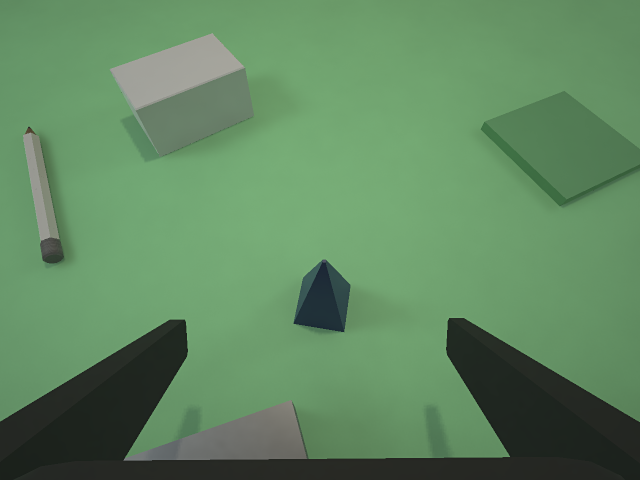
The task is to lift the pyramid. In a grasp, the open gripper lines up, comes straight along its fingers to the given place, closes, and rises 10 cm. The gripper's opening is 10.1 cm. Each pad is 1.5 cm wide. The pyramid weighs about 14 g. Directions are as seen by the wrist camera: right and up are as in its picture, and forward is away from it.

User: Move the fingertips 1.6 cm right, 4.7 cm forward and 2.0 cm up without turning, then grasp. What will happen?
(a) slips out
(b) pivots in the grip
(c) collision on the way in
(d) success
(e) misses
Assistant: d

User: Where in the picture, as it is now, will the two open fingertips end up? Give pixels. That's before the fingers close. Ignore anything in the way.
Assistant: (250, 272) and (444, 272)

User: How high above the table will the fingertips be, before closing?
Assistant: 2.9 cm

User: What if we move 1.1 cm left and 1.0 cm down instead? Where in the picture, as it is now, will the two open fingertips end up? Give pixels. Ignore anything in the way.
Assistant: (159, 361) and (419, 360)

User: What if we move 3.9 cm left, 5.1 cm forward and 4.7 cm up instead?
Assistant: (148, 221) and (339, 221)
